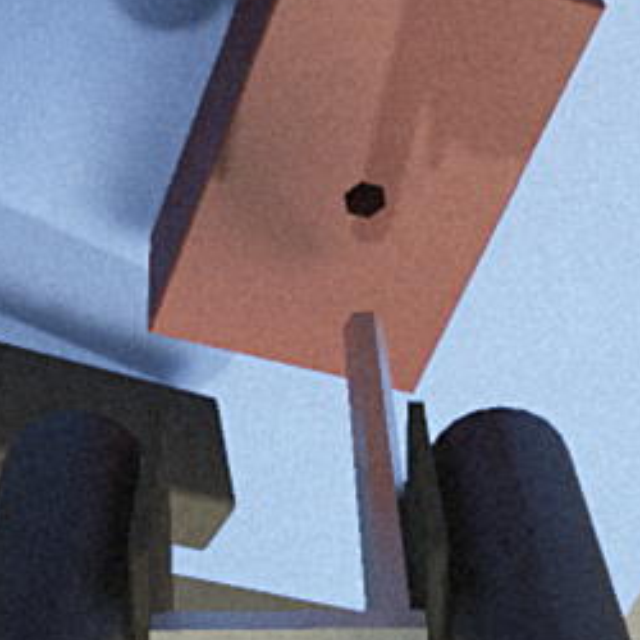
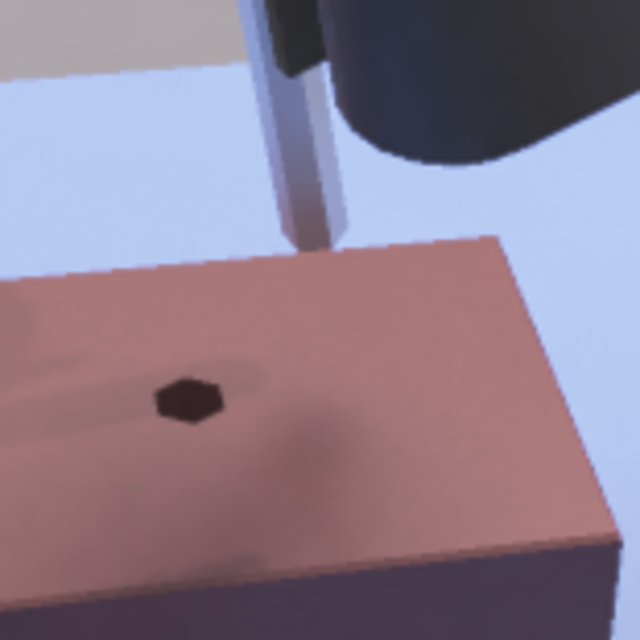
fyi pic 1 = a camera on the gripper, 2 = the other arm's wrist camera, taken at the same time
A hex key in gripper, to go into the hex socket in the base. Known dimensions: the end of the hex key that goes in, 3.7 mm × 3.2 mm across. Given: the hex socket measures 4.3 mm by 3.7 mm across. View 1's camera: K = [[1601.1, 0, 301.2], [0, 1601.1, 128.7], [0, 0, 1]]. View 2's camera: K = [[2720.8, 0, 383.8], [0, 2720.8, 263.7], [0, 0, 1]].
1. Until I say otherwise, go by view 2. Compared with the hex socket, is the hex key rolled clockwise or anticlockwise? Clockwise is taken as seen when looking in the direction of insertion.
anticlockwise
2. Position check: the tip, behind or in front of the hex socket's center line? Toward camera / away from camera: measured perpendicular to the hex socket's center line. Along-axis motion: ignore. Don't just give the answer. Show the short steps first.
View 2: tip at x=316, y=233, hex socket at x=189, y=400
View 1: tip at x=363, y=326, hex socket at x=365, y=199
Let g be the gap along the axis, d the offset away from view 2's camera, and s the offset to the right in view 2
s ≈ 6.8 mm
In view 2 it looks 9.0 mm out along the axis: 0.78 g + 0.63 d - 0.02 s = 9.0
In view 1 it looks -2.2 mm across the axis (right is positive): 0.78 d - 0.63 s = -2.2
Solving: g = 9.6 mm, d = 2.7 mm
=> behind
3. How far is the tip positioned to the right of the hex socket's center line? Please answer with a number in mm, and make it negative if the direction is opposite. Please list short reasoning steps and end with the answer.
Tip at x=316, y=233, hex socket at x=189, y=400
Gap along the axis ≈ 9.5 mm
Pushed straight in, it lands at x=312, y=370
Its miss has a component of 122.4 px to the right
Scale that way ≈ 17.93 px/mm
Offset = 122.4 / 17.93 = 6.8 mm
=> 6.8
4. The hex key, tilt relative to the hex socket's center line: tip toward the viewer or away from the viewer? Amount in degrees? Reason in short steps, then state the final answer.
Tip at x=316, y=233
10 mm back along its center line: x=291, y=95
If it were straight, that would be at x=320, y=77
The difference has a component of 15.1 px toward the viewer
At about 10.33 px/mm, that's 15.1 / 10.33 = 1.5 mm
Its back end leans asin(1.5 / 10) = 9° that way, so its tip points away from the viewer
=> 9° away
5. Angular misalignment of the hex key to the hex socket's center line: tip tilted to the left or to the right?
right
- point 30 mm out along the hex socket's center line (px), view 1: x=403, y=417
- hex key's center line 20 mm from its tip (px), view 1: x=375, y=441
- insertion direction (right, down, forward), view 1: [-0.06, -0.52, 0.85]
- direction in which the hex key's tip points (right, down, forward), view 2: [0.11, 0.71, 0.70]
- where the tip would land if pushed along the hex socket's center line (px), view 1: x=353, y=264
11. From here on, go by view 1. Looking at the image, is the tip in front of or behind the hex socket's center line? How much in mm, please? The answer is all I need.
7.1 mm behind
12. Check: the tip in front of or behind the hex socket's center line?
behind
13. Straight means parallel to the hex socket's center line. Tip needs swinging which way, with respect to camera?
Toward the camera.
